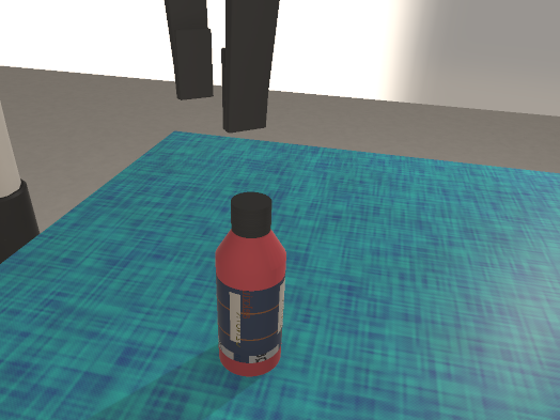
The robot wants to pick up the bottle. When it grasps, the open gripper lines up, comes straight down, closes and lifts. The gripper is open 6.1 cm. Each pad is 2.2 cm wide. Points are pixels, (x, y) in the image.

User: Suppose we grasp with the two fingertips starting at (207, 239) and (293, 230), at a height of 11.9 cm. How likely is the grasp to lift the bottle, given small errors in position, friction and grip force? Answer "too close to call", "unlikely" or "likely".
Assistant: likely
